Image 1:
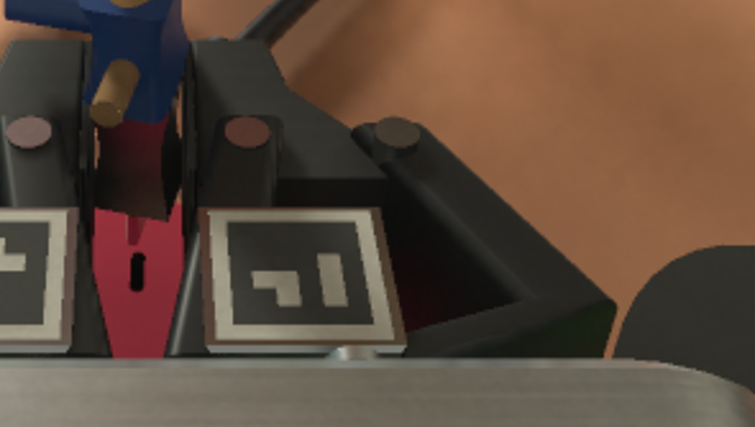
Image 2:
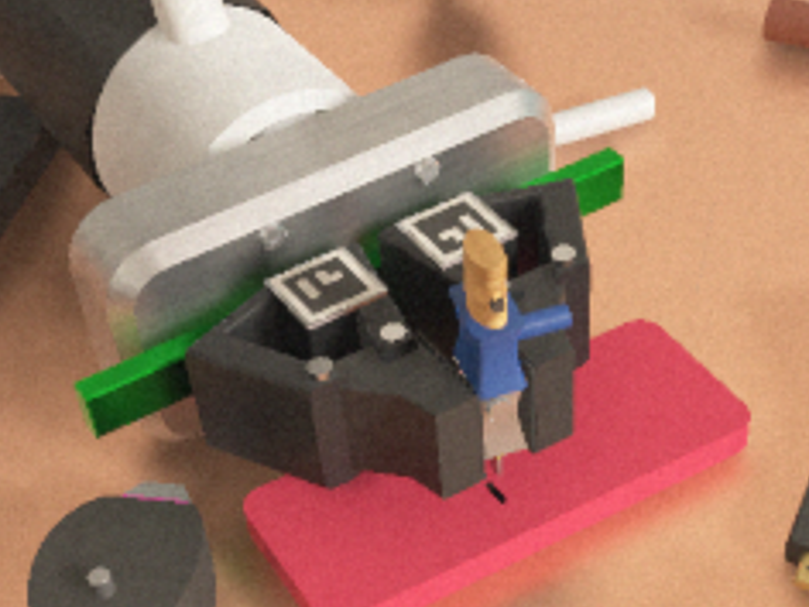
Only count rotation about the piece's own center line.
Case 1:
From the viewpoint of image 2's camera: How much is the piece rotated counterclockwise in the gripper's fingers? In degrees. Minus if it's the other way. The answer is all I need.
-15
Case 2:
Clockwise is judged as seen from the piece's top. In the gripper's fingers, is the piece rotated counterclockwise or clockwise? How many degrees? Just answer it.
clockwise, 15°
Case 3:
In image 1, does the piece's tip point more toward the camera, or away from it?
away
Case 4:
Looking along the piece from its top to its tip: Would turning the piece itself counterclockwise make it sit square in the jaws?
yes
